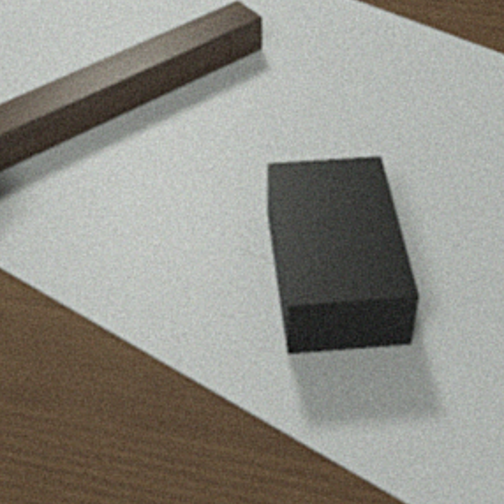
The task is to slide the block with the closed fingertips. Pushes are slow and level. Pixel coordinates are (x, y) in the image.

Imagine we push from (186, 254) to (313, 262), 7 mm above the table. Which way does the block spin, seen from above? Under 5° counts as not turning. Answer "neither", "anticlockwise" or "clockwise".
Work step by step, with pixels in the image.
In the image, it goes mostly right.
The center of mass is at (336, 250). Projected to the push's height, it's at (335, 264).
The push's line passes through the center of mass.
Pushing right, through the center of mass, slides it with almost no turn.
Answer: neither
